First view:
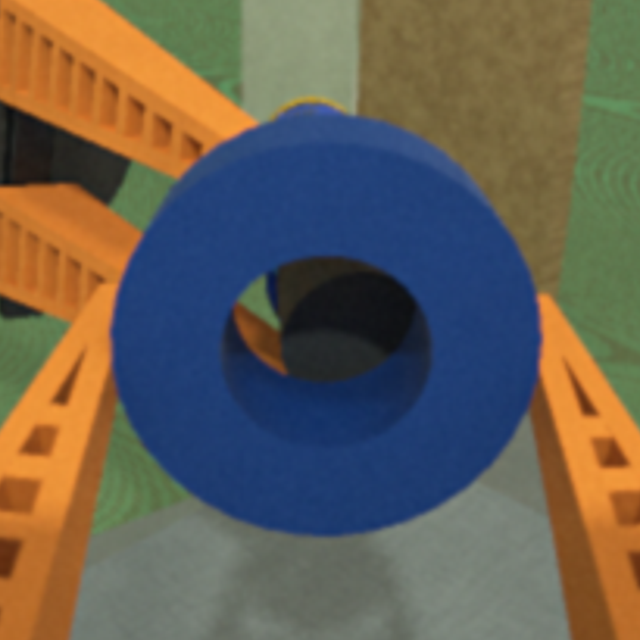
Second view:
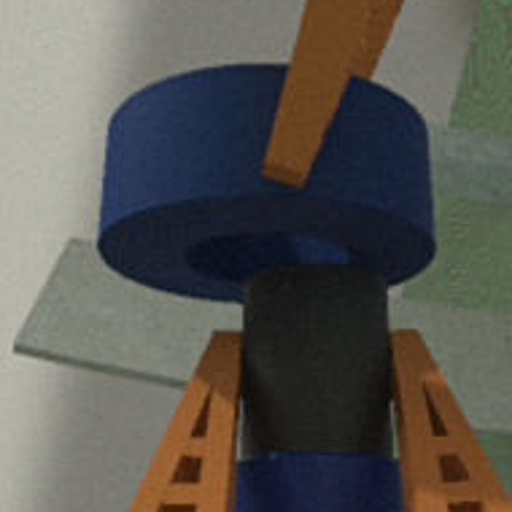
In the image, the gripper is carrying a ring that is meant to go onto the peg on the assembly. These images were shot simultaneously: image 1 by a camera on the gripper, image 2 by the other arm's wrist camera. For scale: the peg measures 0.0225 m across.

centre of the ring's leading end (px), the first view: (324, 299)
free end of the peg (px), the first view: (361, 346)
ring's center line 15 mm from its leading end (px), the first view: (326, 341)
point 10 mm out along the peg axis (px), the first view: (369, 376)
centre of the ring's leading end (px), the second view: (266, 260)
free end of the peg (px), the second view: (315, 288)
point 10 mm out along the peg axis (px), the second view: (314, 229)
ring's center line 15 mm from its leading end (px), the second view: (267, 170)
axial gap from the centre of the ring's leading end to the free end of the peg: 2.2 mm
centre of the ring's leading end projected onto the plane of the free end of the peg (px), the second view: (266, 274)
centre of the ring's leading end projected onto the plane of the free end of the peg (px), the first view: (323, 293)
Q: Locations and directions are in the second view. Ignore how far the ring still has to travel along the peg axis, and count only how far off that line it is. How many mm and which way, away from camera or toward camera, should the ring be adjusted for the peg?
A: 6.2 mm away from the camera.
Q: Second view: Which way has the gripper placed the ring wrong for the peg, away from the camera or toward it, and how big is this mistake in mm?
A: Toward the camera, 6.2 mm.
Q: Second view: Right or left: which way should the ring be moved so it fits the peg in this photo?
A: right
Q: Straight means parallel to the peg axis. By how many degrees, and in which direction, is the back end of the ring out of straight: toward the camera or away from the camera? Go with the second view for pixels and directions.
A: 3°, toward the camera
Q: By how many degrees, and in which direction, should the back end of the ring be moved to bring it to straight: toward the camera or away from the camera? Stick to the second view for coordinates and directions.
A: 3°, away from the camera
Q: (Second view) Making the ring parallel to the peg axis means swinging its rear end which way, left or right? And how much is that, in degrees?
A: 0 deg
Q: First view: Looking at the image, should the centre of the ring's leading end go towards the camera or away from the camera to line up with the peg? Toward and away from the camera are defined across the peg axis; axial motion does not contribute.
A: away
